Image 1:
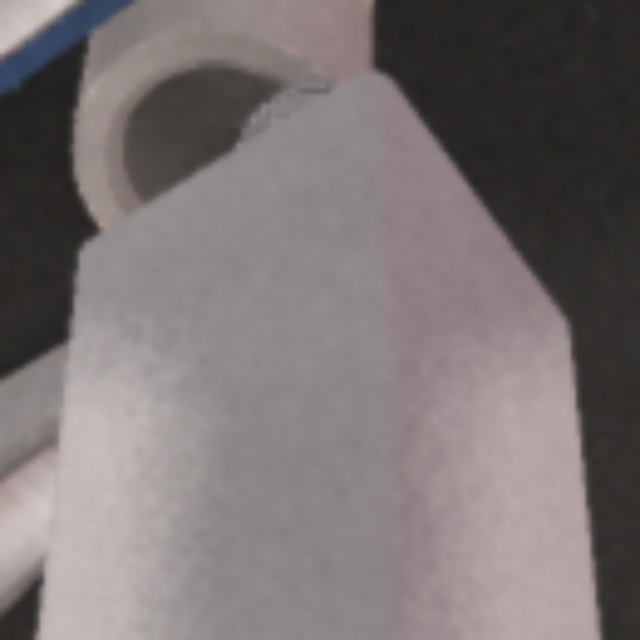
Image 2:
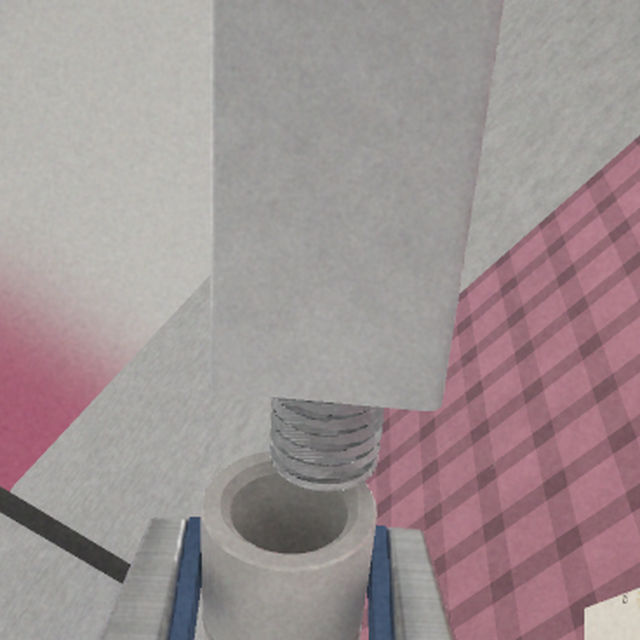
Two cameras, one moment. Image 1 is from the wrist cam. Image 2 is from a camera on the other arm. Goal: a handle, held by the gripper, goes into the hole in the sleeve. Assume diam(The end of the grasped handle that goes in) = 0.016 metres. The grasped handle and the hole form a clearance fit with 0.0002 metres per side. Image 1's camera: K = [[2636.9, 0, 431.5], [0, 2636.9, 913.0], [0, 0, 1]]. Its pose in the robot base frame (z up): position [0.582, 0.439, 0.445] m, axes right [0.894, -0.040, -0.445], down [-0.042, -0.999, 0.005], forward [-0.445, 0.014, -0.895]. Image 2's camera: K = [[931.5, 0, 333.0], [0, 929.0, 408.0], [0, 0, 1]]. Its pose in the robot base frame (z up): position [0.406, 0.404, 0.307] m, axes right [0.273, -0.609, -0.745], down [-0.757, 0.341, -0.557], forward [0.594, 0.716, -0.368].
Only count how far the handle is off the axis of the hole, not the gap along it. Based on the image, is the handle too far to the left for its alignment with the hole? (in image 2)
No
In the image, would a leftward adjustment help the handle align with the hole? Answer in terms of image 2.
Yes
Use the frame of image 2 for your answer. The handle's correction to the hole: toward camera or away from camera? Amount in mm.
Toward camera, 8.0 mm.
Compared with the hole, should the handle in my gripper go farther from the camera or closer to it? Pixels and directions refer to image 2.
It should go closer to the camera.
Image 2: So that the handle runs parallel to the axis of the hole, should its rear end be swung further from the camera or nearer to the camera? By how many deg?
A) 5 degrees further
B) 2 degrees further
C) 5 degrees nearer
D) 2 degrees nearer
D
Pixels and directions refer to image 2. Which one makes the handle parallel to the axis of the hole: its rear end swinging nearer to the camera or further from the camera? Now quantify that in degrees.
Nearer, 2 degrees
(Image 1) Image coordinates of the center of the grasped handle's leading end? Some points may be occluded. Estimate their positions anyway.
[327, 165]
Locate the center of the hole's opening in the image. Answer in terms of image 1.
[219, 165]
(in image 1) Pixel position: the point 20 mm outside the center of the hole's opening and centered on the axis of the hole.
[205, 304]
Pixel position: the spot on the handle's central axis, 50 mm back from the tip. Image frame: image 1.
[327, 540]
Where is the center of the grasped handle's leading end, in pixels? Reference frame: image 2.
[323, 459]
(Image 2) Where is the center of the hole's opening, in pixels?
[289, 504]
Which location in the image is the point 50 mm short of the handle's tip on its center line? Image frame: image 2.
[350, 114]
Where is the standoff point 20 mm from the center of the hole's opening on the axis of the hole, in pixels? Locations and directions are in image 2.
[296, 387]
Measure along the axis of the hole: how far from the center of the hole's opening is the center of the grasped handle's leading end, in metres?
0.0018 m
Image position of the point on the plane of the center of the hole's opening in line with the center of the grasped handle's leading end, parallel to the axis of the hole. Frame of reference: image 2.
[323, 468]
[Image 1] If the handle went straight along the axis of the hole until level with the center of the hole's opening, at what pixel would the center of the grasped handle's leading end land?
[328, 153]
